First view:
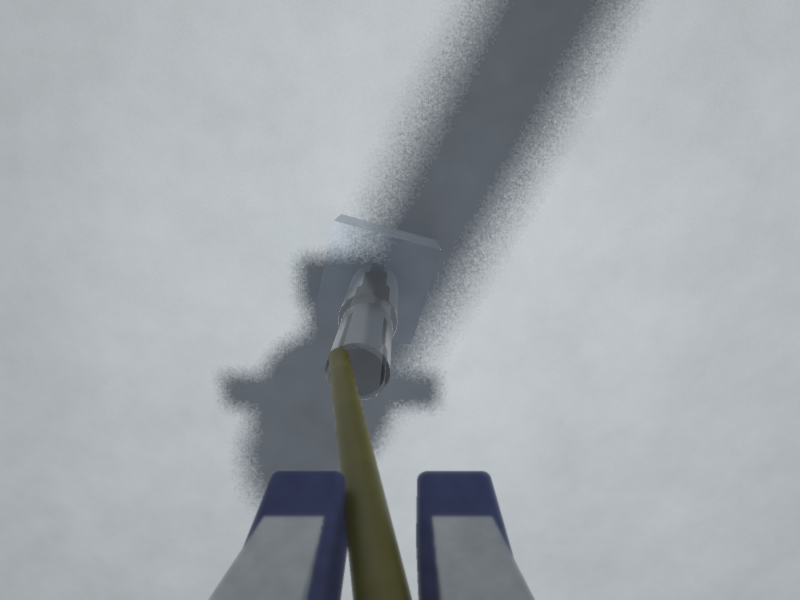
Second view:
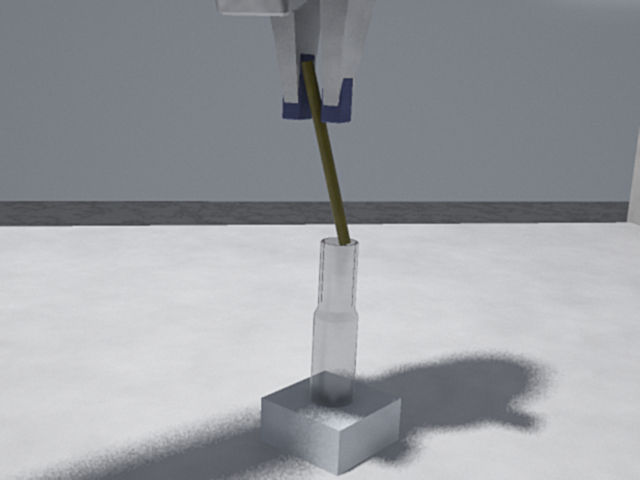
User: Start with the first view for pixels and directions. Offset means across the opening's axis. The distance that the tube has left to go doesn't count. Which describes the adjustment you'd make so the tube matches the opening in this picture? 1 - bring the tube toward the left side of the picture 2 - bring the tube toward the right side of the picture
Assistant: 2

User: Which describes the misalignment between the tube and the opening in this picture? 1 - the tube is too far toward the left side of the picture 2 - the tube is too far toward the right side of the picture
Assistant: 1

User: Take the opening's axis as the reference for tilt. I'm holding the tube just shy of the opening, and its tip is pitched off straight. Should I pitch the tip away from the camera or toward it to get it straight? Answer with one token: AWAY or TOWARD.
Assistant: TOWARD

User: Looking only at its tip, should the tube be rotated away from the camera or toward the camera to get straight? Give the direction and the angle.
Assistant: Toward the camera, 11.4°

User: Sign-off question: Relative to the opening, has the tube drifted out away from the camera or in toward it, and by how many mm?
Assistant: In toward the camera, 3.8 mm

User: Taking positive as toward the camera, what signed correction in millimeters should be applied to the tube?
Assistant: -3.8 mm

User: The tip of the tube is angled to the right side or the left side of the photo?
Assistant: It is angled to the left side.
